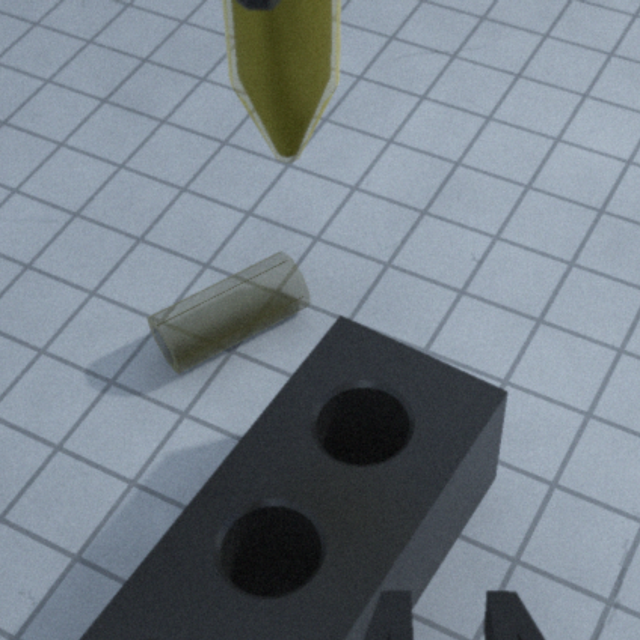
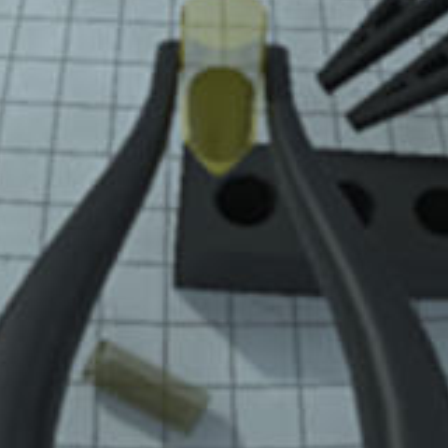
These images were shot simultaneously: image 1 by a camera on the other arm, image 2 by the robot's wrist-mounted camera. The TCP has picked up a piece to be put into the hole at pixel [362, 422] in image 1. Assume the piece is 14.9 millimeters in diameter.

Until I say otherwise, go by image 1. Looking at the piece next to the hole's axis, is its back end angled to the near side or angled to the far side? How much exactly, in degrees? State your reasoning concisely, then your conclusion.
If it were straight, the piece would be seen about 49° from end-on
It's seen about 50° from end-on
Its back end leans 50 - 49 = 1° to the far side, so its leading end points to the near side
Answer: 1° to the far side
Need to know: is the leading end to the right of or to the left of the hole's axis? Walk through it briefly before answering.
Leading end at [287, 154], hole at [362, 422]
Gap along the axis ≈ 44.3 mm
Pushed straight in, it lands at [312, 344]
Its miss has a component of 42.2 px left
Scale that way ≈ 5.62 px/mm
Offset = 42.2 / 5.62 = 7.5 mm
Answer: left
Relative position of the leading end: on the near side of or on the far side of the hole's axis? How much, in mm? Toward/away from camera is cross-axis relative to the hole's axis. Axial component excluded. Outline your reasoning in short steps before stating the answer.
Image 1: leading end at [287, 154], hole at [362, 422]
Image 2: leading end at [218, 168], hole at [246, 198]
Let g be the gap along the axis, d the offset away from image 1's camera, and s the offset to the right in image 1
s ≈ -7.5 mm
In image 1 it looks 39.9 mm out along the axis: 0.56 g + 0.83 d + 0.03 s = 39.9
In image 2 it looks 5.1 mm out along the axis: 0.48 g - 0.64 d + 0.6 s = 5.1
Solving: g = 44.5 mm, d = 18.3 mm
Answer: 18.3 mm to the far side
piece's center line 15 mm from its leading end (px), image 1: [284, 65]
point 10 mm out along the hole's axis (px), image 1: [360, 388]
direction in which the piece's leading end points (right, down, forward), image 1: [-0.04, 0.56, 0.83]
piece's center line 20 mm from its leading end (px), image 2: [220, 111]
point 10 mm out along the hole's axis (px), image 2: [250, 180]
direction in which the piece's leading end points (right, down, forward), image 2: [-0.05, 0.69, 0.73]
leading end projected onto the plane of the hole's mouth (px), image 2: [205, 252]
